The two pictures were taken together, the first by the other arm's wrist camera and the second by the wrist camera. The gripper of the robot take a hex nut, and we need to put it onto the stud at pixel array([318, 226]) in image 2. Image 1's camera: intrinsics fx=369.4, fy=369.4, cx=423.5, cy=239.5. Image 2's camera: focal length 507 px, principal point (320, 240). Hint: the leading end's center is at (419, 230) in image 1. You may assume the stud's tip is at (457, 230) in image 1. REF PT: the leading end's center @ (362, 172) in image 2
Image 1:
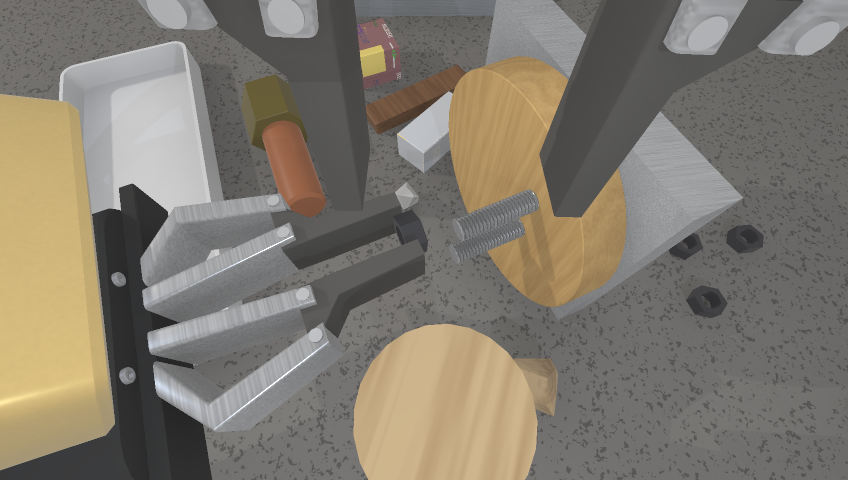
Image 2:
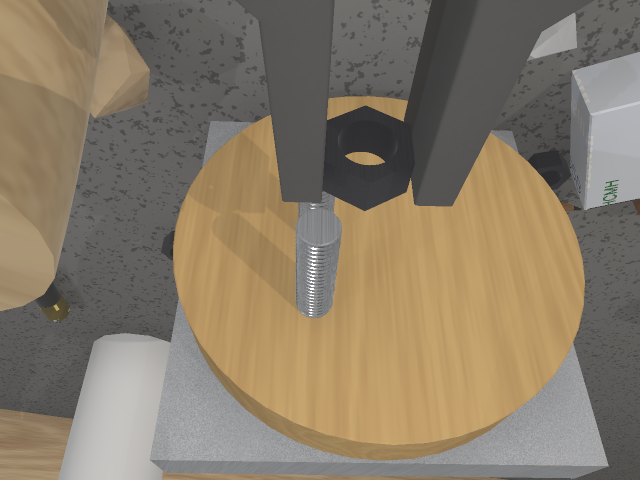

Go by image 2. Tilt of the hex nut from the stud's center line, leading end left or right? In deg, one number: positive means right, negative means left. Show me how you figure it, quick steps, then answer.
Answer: Leading end at (362, 172)
10 mm back along its center line: (368, 136)
If it were straight, that would be at (368, 134)
The difference has a component of 0.0 px right
At about 5.71 px/mm, that's 0.0 / 5.71 = 0.0 mm
Its tail end leans asin(0.0 / 10) = 0° that way
=> 0
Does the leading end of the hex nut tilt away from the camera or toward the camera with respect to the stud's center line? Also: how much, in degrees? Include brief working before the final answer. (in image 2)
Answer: Leading end at (362, 172)
10 mm back along its center line: (368, 136)
If it were straight, that would be at (368, 134)
The difference has a component of 1.3 px toward the camera
At about 4.06 px/mm, that's 1.3 / 4.06 = 0.3 mm
Its tail end leans asin(0.3 / 10) = 2° that way, so its leading end points away from the camera
=> Away, 2°
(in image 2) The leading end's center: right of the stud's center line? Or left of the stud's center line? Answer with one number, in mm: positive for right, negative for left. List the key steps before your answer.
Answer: Leading end at (362, 172), stud at (318, 226)
Gap along the axis ≈ 13.1 mm
Pushed straight on, it lands at (356, 213)
Its miss has a component of 35.5 px right
Scale that way ≈ 4.74 px/mm
Offset = 35.5 / 4.74 = 7.5 mm
=> 7.5
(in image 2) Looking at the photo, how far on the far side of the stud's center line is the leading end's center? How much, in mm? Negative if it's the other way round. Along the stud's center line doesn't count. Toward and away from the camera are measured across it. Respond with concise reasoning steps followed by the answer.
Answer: Image 2: leading end at (362, 172), stud at (318, 226)
Image 1: leading end at (419, 230), stud at (457, 230)
Let g be the gap along the axis, d the offset away from image 2's camera, and s the offset to the right in image 2
s ≈ 7.5 mm
In image 2 it looks 10.7 mm out along the axis: 0.58 g + 0.81 d - 0.05 s = 10.7
In image 1 it looks 14.3 mm out along the axis: 0.96 g + 0.25 d + 0.08 s = 14.3
Solving: g = 13.2 mm, d = 4.2 mm
=> 4.2
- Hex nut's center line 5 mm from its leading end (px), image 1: (408, 234)
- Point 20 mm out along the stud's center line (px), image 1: (411, 248)
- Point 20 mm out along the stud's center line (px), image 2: (323, 160)
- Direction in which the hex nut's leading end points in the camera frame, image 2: [-0.04, 0.53, 0.85]
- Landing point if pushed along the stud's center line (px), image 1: (448, 218)
